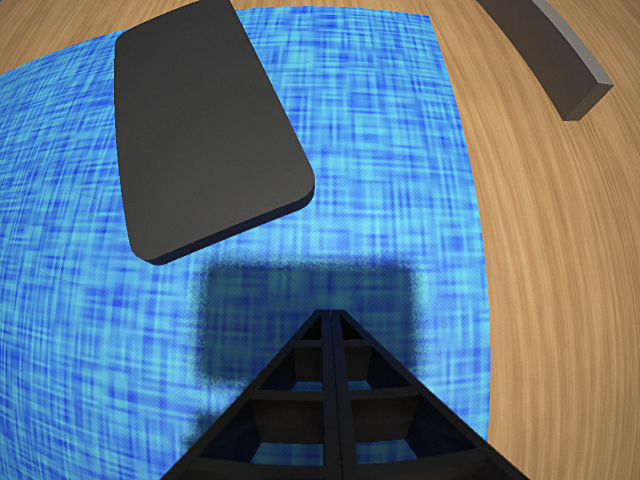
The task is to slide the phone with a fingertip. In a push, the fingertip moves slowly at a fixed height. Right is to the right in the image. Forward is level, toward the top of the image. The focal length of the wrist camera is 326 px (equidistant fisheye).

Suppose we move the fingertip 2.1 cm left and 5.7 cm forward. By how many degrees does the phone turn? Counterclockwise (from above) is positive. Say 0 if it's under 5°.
6

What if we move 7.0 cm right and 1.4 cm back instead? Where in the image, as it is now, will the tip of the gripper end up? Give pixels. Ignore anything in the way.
(536, 349)

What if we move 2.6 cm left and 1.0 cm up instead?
(233, 317)

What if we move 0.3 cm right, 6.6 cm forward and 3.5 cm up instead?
(342, 55)

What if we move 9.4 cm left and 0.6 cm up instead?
(58, 302)
